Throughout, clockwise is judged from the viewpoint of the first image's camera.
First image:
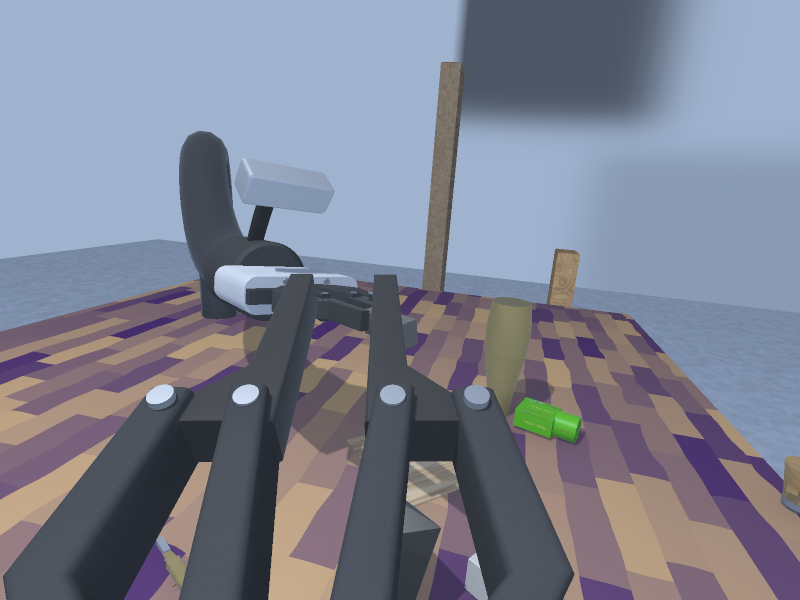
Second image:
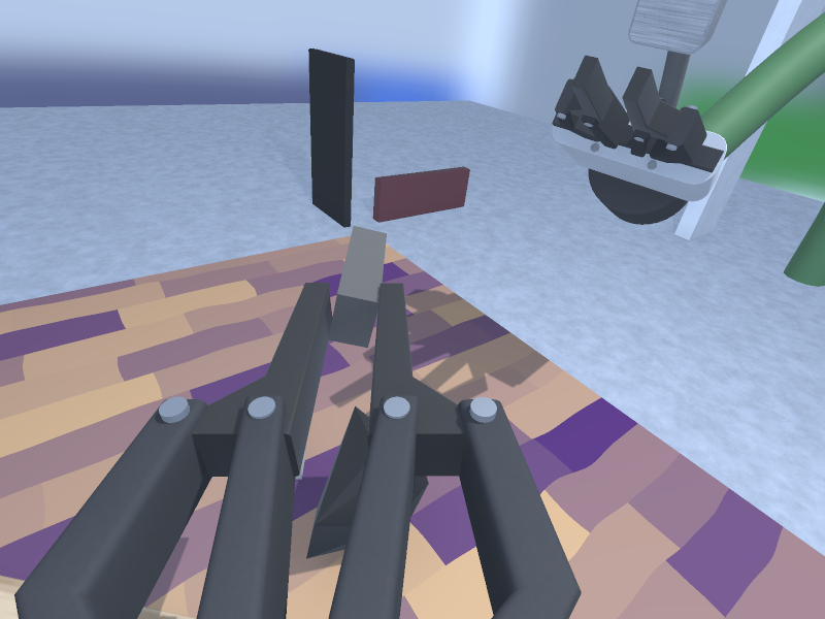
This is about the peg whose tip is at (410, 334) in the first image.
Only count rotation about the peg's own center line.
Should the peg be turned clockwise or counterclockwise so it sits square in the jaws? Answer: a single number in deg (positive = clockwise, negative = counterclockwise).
+14

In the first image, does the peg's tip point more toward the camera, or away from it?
Toward
